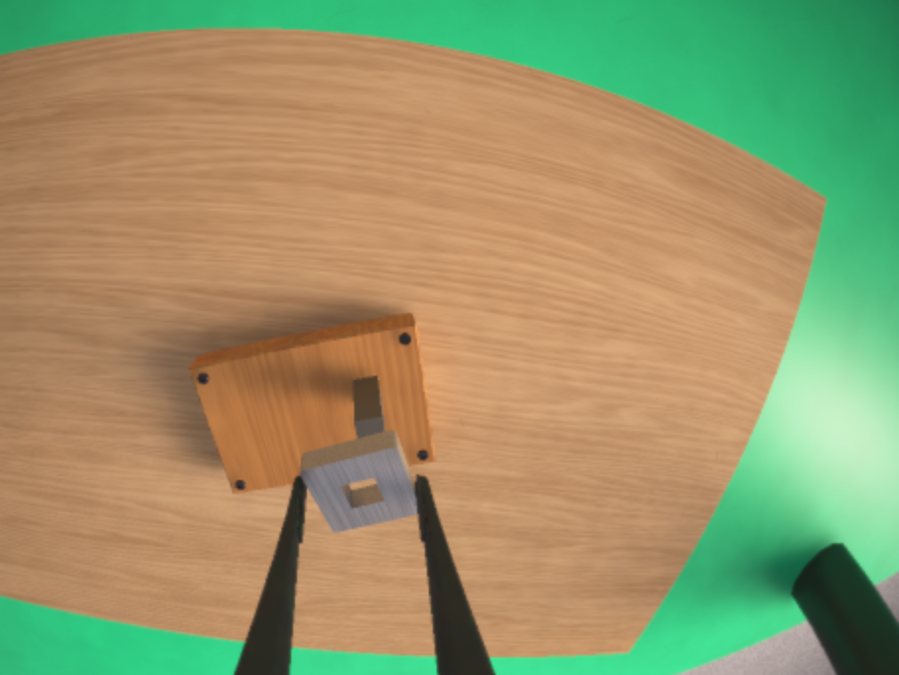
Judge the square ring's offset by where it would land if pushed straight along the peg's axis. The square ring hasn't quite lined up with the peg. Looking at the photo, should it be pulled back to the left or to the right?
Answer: It should be pulled back to the right.
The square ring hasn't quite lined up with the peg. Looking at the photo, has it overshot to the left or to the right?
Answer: It has overshot to the left.
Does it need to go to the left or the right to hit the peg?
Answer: right
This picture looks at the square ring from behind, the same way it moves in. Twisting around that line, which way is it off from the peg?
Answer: Counterclockwise.
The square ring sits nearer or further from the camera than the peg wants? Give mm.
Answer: Further, 2.8 mm.
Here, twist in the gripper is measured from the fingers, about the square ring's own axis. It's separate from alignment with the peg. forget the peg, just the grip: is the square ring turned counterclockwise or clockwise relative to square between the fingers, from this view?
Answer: counterclockwise
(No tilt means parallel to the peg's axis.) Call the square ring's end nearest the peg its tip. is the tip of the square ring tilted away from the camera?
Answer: no
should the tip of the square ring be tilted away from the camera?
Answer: yes
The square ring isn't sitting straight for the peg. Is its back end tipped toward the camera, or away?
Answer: Away
